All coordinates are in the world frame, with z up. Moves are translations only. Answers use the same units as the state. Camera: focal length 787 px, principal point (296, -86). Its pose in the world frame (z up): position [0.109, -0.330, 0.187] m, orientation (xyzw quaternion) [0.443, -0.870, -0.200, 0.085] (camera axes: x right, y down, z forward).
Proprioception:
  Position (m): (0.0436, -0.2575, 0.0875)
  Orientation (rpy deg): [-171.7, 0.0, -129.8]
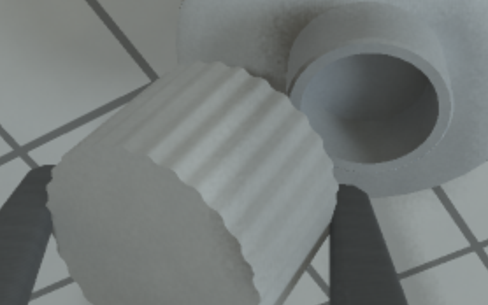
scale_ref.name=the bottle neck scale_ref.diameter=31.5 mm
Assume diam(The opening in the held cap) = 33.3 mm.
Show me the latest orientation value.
[-171.7, 0.0, -129.8]
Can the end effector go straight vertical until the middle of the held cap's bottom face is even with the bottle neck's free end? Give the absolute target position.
(0.0436, -0.2575, 0.0730)
